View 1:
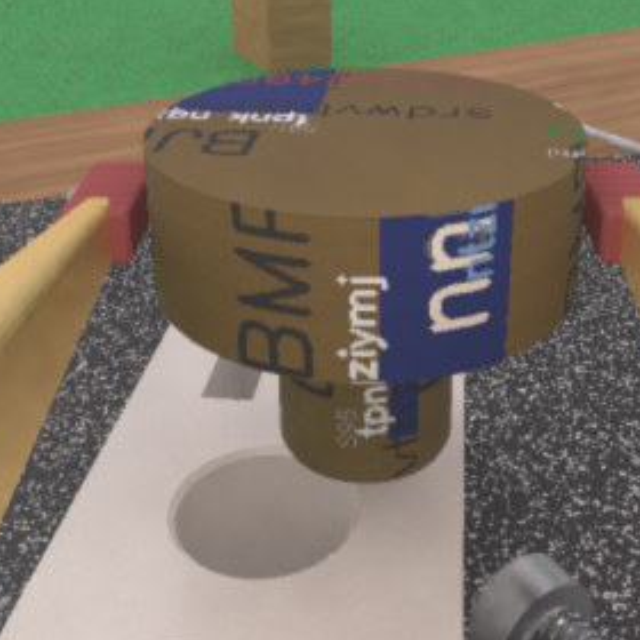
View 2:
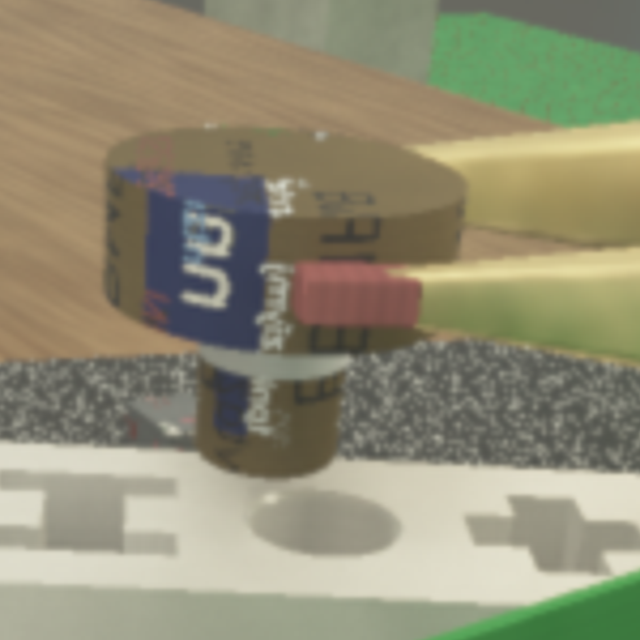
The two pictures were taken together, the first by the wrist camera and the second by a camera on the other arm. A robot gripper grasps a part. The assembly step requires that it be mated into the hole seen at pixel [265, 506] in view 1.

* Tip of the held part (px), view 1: (365, 429)
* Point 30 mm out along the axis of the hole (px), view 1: (257, 322)
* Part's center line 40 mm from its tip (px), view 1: (365, 181)
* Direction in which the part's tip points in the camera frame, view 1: [0.00, 0.94, 0.34]
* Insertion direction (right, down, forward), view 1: [0.00, 0.94, 0.34]
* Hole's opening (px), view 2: (323, 522)
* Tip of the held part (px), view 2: (264, 451)
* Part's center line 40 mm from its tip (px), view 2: (283, 219)
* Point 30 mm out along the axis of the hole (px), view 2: (341, 351)
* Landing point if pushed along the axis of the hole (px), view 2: (261, 487)
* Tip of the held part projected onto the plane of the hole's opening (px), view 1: (365, 467)

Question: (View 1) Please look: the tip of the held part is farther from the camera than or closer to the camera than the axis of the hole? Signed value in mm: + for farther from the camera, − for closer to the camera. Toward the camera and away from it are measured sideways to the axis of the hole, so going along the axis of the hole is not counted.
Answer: 7.7

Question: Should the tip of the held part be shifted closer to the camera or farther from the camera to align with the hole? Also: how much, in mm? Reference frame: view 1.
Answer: Closer, 7.7 mm

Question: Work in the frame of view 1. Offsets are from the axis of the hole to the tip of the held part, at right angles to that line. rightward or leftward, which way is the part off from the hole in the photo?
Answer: rightward

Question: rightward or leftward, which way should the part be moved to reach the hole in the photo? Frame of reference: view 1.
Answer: leftward
